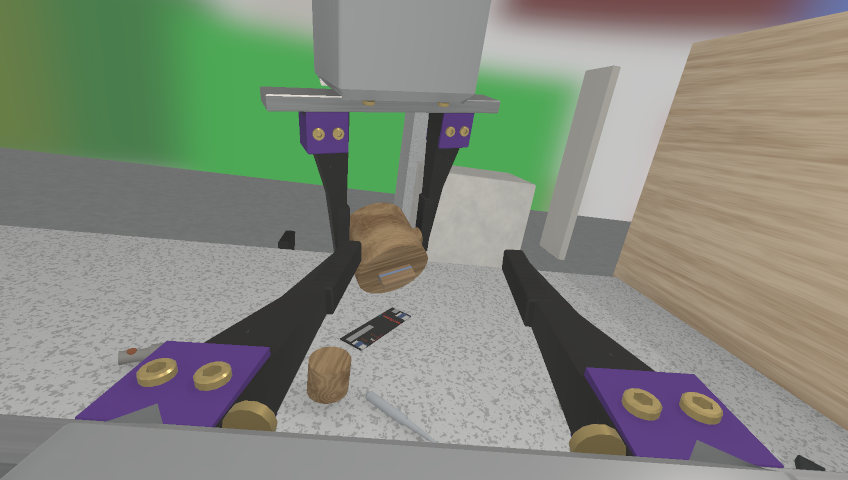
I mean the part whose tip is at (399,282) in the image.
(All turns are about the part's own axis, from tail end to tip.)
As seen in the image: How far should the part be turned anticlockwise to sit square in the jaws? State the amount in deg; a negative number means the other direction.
-8
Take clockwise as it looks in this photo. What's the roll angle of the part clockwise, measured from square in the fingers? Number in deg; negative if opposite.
-8
